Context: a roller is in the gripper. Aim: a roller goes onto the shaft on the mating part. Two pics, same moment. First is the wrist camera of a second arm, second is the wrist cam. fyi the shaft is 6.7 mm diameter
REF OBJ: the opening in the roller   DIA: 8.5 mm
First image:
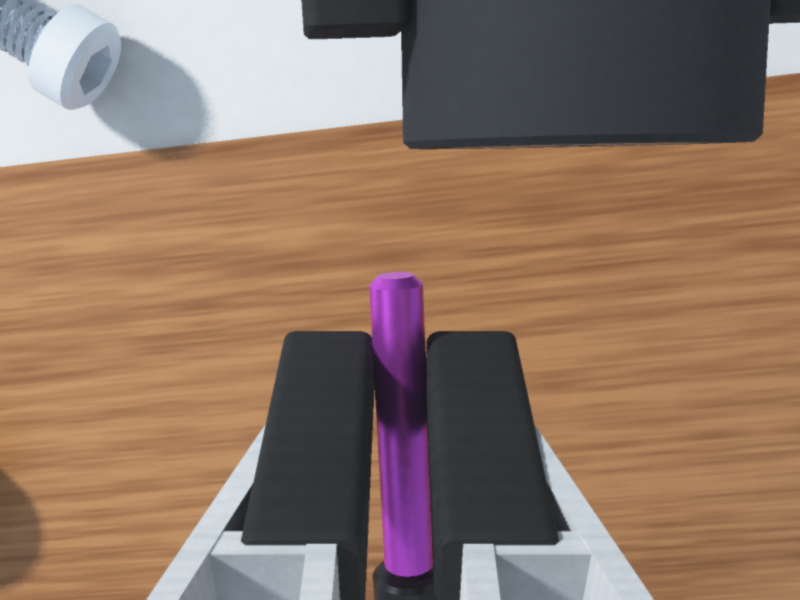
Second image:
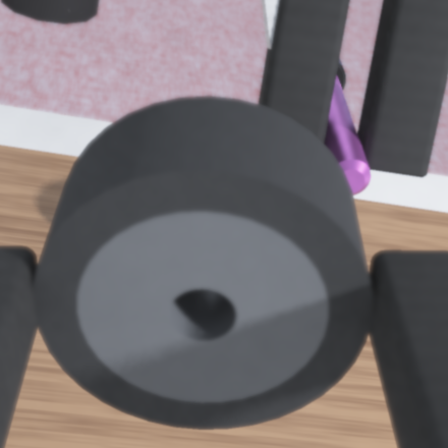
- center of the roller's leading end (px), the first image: (574, 145)
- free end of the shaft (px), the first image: (395, 275)
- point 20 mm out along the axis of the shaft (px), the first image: (387, 108)
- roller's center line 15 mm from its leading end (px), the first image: (576, 16)
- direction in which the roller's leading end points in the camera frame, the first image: [0.02, 0.98, 0.17]
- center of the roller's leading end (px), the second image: (207, 226)
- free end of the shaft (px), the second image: (351, 181)
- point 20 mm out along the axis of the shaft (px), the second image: (372, 253)
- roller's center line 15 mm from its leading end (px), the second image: (203, 294)
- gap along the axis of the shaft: 14.6 mm
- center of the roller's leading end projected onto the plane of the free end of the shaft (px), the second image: (208, 176)
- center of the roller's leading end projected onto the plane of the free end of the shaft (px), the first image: (574, 263)

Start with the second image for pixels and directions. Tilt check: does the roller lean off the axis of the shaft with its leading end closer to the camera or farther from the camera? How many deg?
closer, 2°

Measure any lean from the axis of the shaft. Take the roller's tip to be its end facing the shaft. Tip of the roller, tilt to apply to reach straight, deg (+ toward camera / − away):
-2°

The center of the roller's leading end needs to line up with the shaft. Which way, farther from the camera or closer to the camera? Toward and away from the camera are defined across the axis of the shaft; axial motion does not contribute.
farther

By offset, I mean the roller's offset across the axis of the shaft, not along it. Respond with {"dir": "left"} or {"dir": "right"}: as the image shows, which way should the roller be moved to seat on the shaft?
{"dir": "right"}

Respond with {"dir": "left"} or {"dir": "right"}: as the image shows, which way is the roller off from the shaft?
{"dir": "left"}

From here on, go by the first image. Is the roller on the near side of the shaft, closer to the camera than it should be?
No

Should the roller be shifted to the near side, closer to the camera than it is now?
Yes
